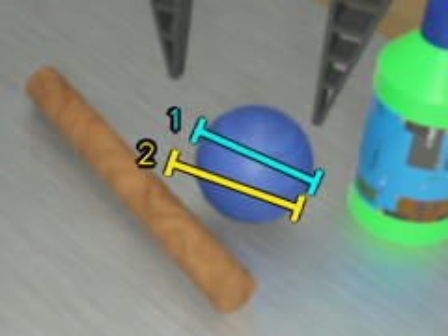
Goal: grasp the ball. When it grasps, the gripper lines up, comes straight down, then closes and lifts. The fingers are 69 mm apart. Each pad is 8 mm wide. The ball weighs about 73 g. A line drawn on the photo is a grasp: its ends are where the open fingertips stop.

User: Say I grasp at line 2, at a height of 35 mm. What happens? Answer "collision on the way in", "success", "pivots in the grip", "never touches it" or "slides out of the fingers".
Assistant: slides out of the fingers
